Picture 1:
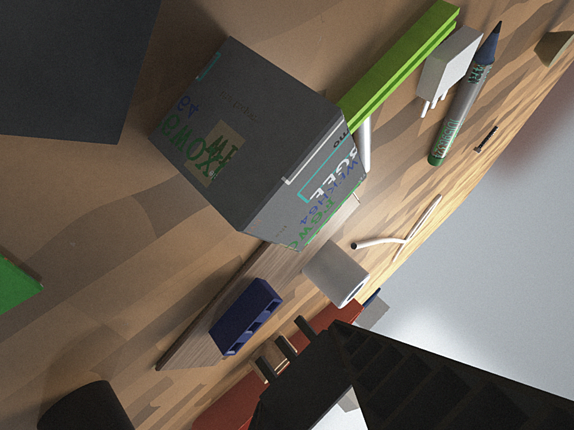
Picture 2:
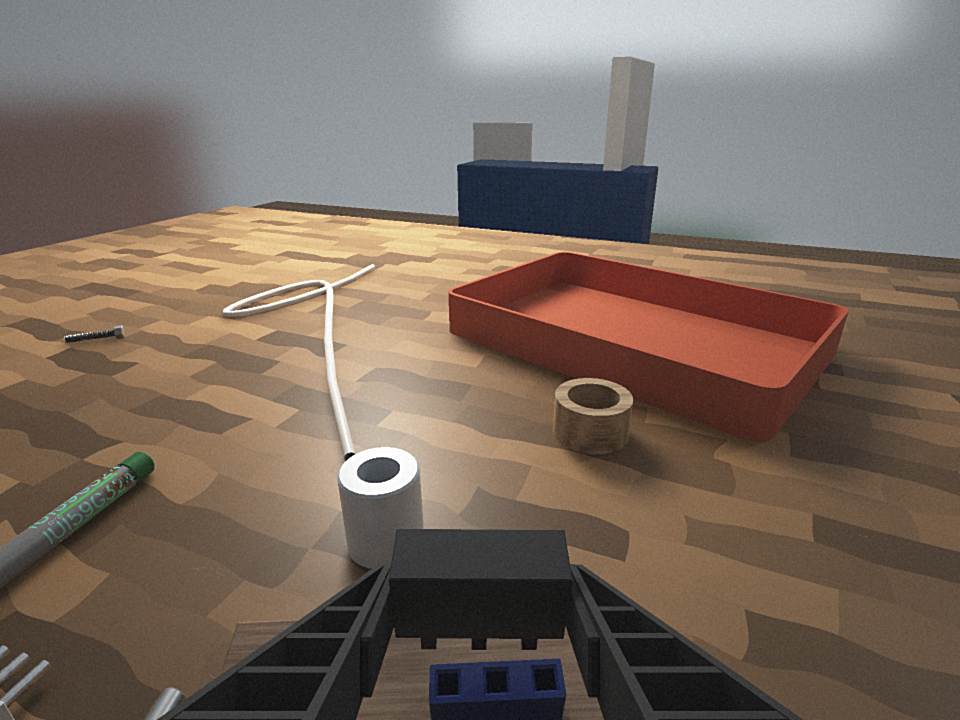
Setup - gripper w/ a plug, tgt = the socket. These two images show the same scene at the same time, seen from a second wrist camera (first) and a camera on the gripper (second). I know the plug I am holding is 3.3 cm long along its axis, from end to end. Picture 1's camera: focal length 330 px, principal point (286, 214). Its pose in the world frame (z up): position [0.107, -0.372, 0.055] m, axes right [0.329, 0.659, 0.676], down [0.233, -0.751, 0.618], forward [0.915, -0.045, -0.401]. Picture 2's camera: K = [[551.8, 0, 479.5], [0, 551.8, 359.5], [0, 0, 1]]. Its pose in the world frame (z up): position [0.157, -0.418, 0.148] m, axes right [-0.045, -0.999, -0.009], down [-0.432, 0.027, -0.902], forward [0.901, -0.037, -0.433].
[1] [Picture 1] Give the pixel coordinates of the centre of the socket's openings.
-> (253, 327)
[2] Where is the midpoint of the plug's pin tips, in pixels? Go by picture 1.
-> (278, 338)
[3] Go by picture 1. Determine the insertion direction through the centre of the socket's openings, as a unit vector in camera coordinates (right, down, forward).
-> [-0.62, -0.57, 0.54]
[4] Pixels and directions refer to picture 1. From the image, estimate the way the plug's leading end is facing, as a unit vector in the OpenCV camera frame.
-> [-0.62, -0.60, 0.50]
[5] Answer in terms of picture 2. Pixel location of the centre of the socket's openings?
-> (496, 680)
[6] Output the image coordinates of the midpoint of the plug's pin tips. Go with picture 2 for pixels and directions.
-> (478, 642)
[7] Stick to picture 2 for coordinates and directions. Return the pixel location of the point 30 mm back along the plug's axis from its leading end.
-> (480, 561)
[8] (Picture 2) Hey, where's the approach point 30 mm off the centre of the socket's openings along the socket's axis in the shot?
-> (499, 611)
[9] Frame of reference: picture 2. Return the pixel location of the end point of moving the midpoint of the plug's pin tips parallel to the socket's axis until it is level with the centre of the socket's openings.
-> (479, 663)
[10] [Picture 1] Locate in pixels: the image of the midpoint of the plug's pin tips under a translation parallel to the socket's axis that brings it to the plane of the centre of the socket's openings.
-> (264, 321)
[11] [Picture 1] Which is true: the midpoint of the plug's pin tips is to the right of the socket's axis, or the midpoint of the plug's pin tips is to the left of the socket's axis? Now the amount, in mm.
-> right, 5.4 mm
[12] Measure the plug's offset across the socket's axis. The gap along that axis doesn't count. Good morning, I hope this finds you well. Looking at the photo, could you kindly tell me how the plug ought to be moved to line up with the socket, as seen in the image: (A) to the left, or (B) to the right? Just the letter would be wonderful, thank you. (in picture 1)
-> A
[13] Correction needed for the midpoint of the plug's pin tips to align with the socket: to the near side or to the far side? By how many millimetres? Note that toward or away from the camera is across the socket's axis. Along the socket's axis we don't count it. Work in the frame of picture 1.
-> near side, 2.5 mm
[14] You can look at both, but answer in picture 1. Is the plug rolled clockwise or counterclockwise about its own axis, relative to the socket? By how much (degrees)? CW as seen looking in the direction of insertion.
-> clockwise, 3°
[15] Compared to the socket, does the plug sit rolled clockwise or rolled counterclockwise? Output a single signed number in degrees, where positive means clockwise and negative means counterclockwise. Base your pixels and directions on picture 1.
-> 3
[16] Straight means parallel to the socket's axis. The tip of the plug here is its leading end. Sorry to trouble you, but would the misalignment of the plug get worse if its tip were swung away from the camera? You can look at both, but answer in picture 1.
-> No
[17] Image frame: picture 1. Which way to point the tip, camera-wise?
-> Away from the camera.
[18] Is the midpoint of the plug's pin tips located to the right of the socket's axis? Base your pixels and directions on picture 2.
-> no
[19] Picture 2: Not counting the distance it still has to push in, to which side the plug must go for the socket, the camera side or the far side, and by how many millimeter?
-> To the camera side, 4.0 mm.
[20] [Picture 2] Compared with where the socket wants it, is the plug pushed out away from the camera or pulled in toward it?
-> Pushed out
